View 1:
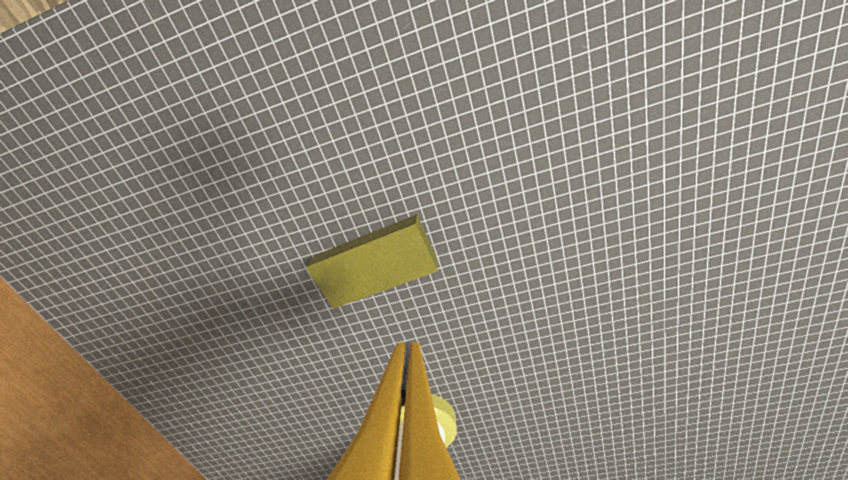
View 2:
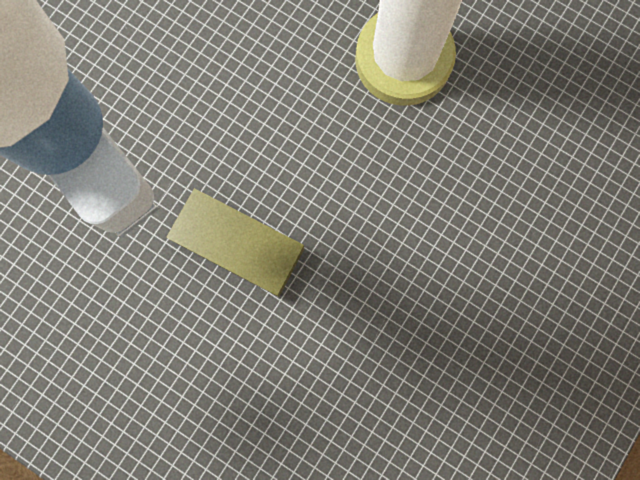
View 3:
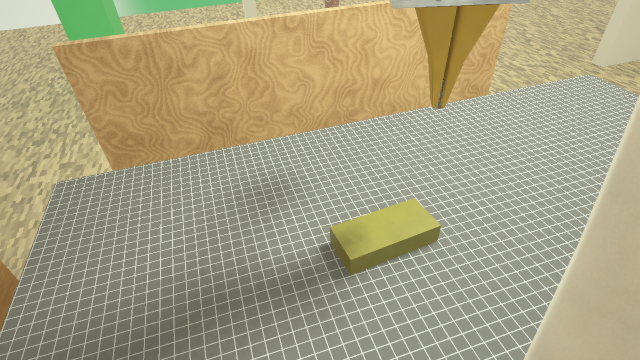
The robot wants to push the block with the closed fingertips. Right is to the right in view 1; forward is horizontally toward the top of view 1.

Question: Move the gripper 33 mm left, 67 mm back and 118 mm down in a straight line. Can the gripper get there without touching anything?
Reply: Yes.
